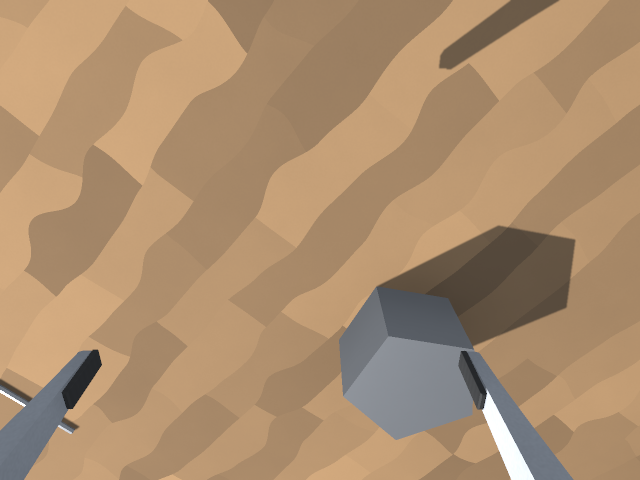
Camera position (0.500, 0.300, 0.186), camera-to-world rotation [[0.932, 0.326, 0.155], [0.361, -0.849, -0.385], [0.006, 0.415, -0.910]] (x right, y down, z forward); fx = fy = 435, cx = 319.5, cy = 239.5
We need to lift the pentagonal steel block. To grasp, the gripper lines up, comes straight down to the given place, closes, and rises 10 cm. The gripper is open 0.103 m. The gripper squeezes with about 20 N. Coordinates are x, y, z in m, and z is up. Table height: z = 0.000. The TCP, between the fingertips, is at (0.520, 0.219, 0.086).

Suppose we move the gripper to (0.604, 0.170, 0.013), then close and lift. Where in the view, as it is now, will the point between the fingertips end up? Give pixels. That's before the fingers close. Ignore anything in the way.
(414, 381)

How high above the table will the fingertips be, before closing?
0.013 m

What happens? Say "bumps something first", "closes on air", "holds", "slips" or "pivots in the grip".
slips
